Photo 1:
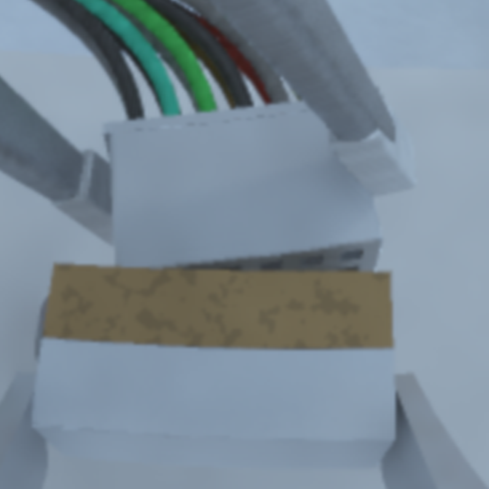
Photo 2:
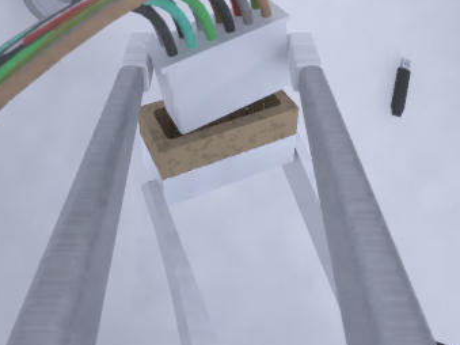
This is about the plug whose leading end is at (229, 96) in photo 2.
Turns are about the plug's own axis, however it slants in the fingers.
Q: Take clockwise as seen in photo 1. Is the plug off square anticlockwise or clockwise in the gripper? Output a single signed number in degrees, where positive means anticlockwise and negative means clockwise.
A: -26
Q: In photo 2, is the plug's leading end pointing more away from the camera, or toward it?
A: away
